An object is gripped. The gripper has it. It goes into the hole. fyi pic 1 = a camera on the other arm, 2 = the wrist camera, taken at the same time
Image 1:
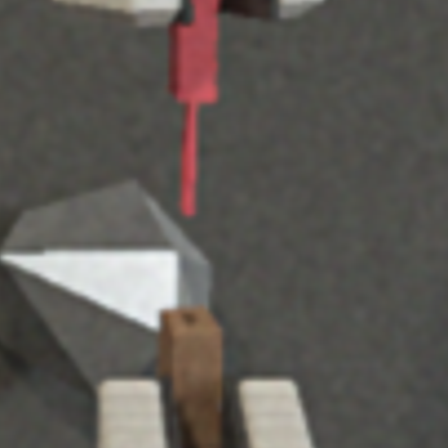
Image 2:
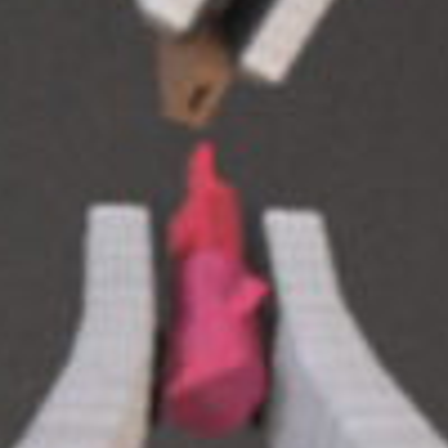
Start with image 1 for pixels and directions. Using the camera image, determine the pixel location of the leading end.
x=187, y=211

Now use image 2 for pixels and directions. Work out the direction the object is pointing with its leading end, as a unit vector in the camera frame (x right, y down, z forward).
[0.06, -0.55, 0.83]

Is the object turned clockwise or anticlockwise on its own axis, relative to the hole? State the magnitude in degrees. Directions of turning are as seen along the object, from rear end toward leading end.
Unclear from this view: somewhere between 33° clockwise and 5° anticlockwise. I'd look again from closer, or from another side.

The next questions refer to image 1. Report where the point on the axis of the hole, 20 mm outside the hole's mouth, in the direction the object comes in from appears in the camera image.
x=191, y=145

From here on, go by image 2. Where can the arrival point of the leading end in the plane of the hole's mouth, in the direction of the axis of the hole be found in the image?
x=191, y=109

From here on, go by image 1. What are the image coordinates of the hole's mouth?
x=189, y=317

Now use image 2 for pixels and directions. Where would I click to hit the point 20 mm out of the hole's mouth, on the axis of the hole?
x=209, y=174

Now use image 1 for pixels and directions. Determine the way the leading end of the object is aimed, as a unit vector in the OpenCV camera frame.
[-0.01, 0.94, 0.33]

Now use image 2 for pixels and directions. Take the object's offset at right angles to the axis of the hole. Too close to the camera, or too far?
Too far.

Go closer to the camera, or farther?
Closer.

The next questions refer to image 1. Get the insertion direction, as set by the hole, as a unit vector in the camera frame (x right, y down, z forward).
[0.02, 0.94, 0.35]

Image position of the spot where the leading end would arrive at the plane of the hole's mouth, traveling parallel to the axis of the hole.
x=186, y=312

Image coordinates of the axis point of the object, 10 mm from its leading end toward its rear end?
x=189, y=124

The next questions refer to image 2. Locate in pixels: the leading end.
x=198, y=153

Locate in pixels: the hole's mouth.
x=197, y=98

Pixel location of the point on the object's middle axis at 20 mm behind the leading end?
x=204, y=240
